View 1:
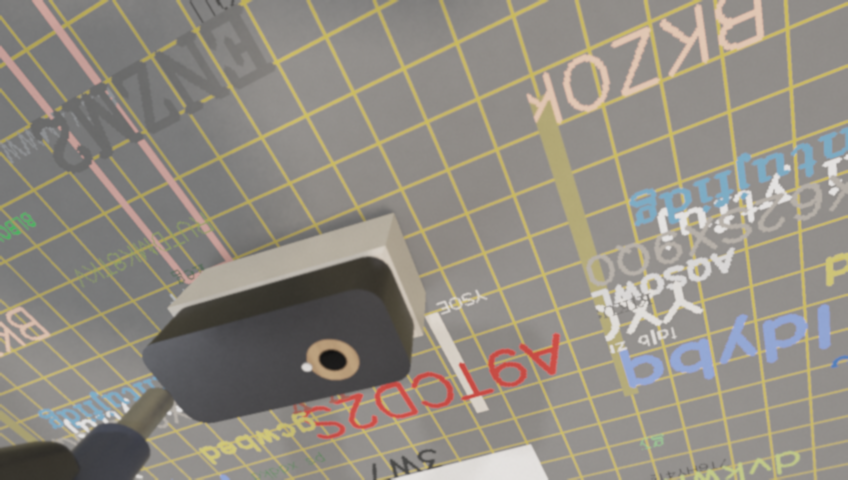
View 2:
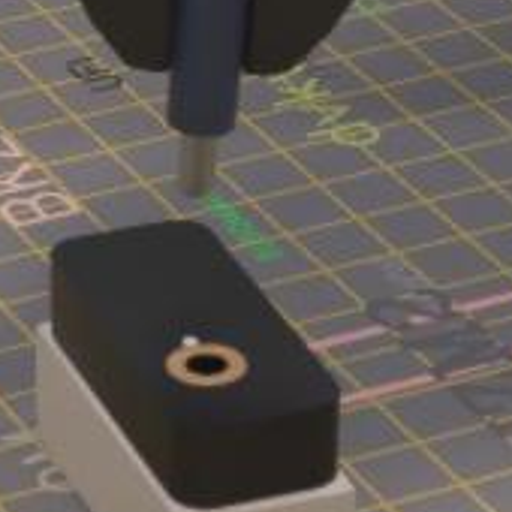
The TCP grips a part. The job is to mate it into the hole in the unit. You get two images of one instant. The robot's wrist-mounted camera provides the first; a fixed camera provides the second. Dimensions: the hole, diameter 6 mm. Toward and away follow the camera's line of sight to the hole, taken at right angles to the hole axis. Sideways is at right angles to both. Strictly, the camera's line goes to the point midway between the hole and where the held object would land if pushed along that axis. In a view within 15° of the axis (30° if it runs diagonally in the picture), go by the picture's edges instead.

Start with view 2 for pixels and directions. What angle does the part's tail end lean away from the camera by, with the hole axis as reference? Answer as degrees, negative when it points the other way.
0.6

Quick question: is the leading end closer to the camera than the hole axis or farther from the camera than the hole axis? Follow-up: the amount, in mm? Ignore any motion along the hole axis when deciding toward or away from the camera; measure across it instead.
29.3 mm farther

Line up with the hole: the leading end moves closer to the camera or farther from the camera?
Closer

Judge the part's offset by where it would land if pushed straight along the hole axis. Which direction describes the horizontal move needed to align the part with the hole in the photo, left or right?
Right

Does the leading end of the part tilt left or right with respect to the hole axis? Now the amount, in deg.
4.1° left

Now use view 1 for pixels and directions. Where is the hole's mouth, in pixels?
(332, 360)

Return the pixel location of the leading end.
(161, 395)

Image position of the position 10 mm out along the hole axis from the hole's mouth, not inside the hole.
(320, 398)

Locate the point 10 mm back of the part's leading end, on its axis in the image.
(123, 440)

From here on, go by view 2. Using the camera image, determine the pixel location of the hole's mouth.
(206, 364)

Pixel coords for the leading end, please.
(194, 190)

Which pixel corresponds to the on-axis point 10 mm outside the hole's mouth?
(206, 300)

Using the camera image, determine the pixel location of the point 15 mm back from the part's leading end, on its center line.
(202, 95)

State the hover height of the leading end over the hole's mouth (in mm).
10.6

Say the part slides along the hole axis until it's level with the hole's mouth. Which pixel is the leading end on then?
(194, 257)

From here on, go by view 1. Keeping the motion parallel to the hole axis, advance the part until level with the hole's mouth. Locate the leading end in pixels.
(192, 355)
